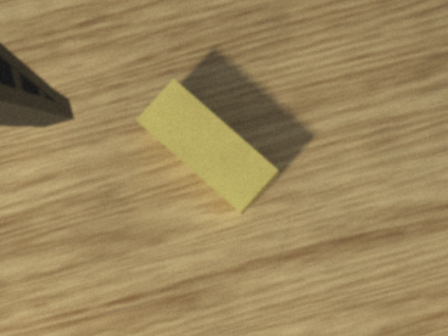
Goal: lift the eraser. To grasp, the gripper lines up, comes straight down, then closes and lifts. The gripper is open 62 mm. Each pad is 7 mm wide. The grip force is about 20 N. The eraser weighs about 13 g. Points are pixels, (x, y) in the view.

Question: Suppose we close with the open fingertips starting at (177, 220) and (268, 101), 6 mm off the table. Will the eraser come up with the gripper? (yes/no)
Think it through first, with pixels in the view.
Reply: Way in: clear.
The fingers overlap it by 7 mm from their tips.
Width at the pads: 23 mm
Once gripped, the pads press on it about 5° from head-on.
Weight: about 13 g
Center of mass: (208, 147), 8 mm horizontally from the middle of where it's gripped
The pads can hold that.
Answer: yes
